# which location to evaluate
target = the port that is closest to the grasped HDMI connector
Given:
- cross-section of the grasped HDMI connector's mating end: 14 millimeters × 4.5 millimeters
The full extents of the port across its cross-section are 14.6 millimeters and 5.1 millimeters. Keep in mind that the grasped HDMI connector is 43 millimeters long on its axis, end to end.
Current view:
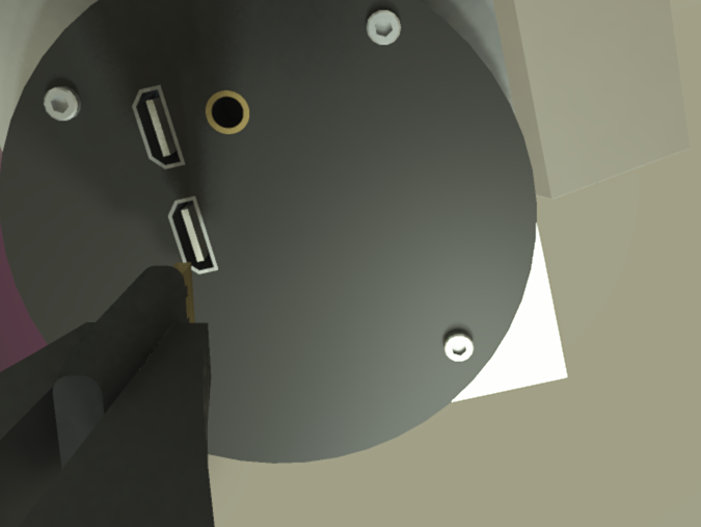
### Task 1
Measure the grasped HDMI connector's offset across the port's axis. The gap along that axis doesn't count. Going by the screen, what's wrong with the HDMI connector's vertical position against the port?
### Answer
It's low
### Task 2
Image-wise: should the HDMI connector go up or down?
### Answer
Up
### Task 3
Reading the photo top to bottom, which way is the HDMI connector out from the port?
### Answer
Toward the bottom
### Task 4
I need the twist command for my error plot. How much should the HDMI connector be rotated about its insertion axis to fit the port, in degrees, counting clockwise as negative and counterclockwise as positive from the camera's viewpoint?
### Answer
13.7°
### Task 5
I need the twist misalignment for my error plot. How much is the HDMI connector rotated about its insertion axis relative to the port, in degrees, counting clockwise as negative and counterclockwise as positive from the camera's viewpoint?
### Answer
-13.7°
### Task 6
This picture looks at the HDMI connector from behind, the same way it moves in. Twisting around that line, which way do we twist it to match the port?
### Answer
Counterclockwise.
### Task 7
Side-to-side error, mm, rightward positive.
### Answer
2 mm
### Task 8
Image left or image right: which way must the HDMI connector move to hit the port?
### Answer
Image left
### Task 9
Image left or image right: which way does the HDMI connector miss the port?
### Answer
Image right
